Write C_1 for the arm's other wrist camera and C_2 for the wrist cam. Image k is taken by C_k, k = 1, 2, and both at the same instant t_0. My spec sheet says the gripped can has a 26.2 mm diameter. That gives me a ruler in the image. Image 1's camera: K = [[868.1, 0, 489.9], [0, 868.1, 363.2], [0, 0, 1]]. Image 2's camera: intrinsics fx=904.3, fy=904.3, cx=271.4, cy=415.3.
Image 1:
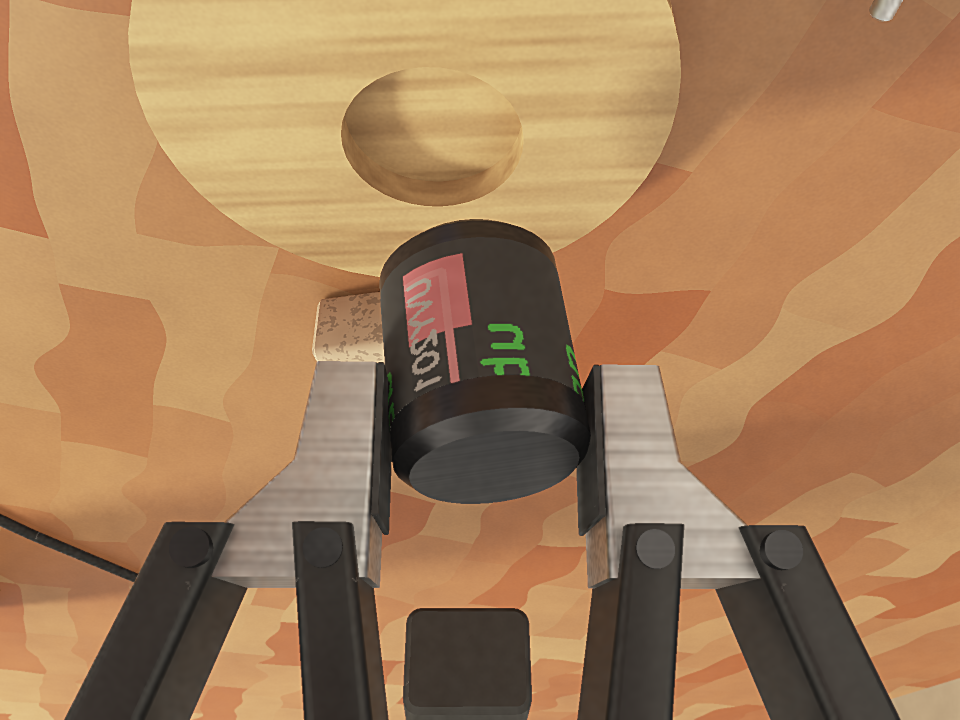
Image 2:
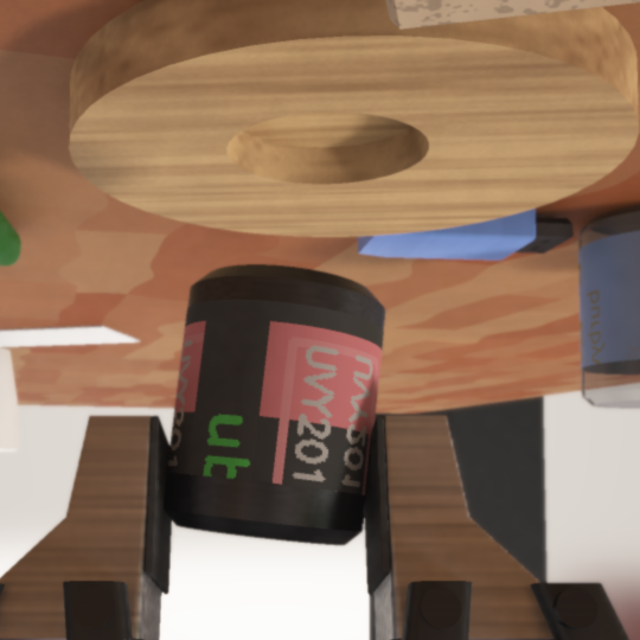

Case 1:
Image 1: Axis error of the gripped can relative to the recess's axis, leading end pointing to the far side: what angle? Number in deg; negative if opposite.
-2
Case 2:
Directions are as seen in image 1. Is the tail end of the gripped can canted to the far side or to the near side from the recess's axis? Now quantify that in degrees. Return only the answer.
2 degrees to the far side
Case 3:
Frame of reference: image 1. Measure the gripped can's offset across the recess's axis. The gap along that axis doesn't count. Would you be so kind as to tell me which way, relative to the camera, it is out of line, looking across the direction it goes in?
Away from the camera
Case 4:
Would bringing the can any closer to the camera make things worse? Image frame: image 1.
No
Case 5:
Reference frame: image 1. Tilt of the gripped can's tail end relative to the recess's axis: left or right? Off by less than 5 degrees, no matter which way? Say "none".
Right
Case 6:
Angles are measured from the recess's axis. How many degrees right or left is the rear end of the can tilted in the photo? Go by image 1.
7° right.
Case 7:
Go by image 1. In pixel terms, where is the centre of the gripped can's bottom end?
(466, 268)
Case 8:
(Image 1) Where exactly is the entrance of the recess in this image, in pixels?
(432, 142)
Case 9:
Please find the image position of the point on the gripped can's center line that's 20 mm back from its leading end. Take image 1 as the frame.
(482, 384)
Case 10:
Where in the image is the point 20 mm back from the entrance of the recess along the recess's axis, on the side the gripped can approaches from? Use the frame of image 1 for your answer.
(429, 239)
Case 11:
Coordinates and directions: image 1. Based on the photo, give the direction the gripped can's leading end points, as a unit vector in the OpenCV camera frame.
[-0.12, -0.85, 0.51]
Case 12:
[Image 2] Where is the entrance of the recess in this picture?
(327, 152)
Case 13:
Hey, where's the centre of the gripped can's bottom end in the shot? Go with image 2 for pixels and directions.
(289, 288)
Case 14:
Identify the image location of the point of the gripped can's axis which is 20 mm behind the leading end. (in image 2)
(271, 436)
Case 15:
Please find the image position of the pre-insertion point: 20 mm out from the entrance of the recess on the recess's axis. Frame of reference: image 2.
(327, 292)
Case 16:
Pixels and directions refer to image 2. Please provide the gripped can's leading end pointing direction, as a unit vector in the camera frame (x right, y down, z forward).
[0.11, -0.99, 0.10]
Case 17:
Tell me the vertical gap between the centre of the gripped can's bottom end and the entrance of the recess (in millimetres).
21
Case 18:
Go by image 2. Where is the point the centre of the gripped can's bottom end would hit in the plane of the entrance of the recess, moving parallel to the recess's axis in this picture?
(288, 137)
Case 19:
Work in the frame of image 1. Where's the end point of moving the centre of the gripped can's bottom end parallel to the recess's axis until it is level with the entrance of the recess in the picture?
(467, 169)
